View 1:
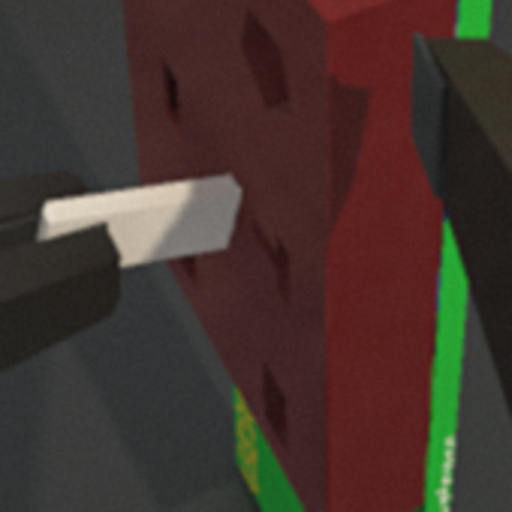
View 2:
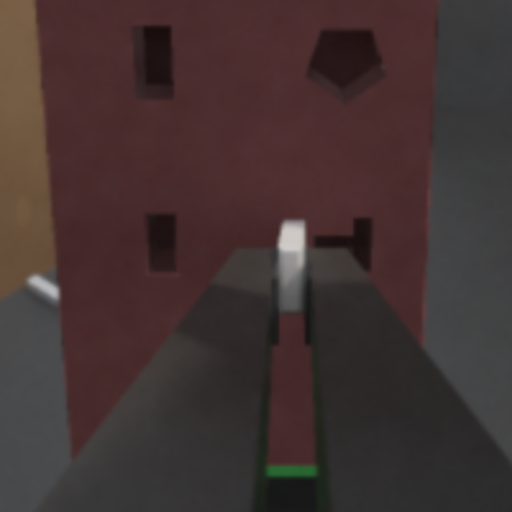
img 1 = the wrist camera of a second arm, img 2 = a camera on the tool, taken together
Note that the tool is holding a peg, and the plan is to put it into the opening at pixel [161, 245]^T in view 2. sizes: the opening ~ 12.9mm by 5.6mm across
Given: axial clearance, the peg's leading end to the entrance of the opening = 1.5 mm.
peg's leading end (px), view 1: (232, 210)
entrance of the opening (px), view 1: (171, 97)
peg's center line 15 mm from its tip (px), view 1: (145, 225)
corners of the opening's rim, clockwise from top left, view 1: (162, 59), (175, 79), (179, 134), (166, 113)
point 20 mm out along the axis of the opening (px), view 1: (61, 136)
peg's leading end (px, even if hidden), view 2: (294, 249)
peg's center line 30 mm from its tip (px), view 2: (291, 278)
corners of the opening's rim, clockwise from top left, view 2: (145, 215), (173, 215), (175, 273), (148, 273)
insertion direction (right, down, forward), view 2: [0.00, -0.26, 0.97]
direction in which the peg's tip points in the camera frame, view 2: [0.02, 0.01, 1.00]
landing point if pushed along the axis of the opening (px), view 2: (294, 245)
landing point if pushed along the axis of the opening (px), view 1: (241, 207)

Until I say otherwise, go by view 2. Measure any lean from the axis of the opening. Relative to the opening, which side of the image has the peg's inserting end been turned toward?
Right

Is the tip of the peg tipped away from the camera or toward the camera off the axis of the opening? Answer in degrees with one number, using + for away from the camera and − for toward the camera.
15

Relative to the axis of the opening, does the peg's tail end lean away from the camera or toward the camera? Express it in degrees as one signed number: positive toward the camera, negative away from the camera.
15

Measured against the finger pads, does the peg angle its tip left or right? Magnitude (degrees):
right, 1 degree

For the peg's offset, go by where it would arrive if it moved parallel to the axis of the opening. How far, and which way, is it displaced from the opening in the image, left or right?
26.8 mm right

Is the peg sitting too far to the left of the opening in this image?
No
